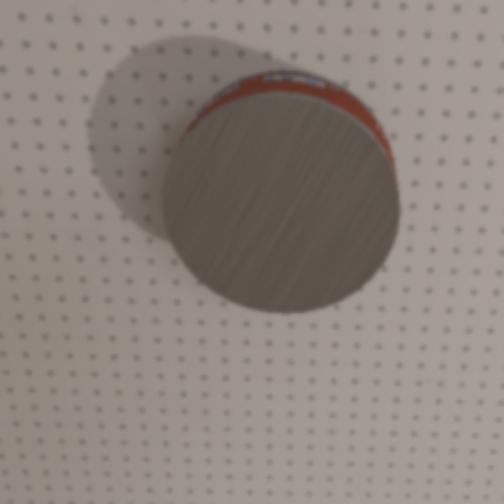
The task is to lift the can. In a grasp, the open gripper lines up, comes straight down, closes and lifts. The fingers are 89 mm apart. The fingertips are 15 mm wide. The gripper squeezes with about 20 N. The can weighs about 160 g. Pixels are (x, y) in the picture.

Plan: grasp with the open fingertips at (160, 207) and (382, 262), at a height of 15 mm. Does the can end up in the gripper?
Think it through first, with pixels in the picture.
Way in: clear.
The fingers overlap it by 20 mm from their tips.
Width at the pads: 80 mm
Once gripped, the pads press on it about 10° from head-on.
Weight: about 160 g
Center of mass: (285, 193), 20 mm horizontally from the middle of where it's gripped
The pads can hold that.
Answer: Yes
